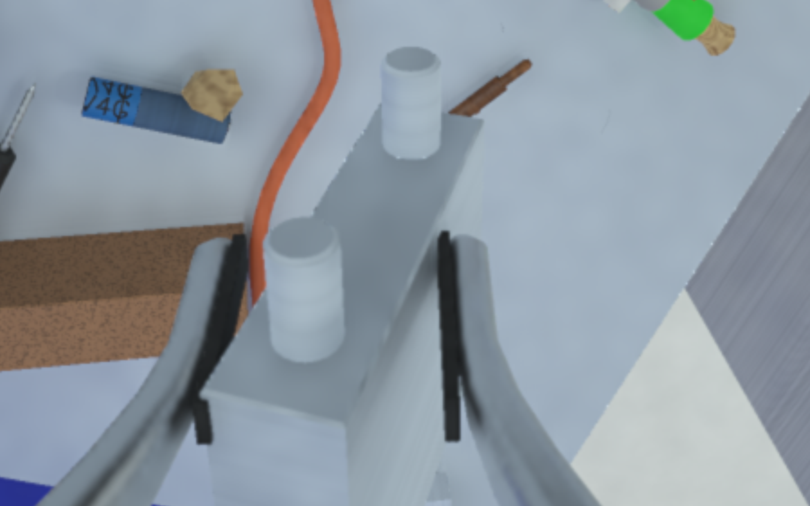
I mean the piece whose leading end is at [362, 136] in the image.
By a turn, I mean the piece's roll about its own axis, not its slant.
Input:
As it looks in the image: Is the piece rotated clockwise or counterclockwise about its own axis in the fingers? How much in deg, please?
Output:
17° clockwise

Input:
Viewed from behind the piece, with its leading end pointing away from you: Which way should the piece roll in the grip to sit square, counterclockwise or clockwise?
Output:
Clockwise
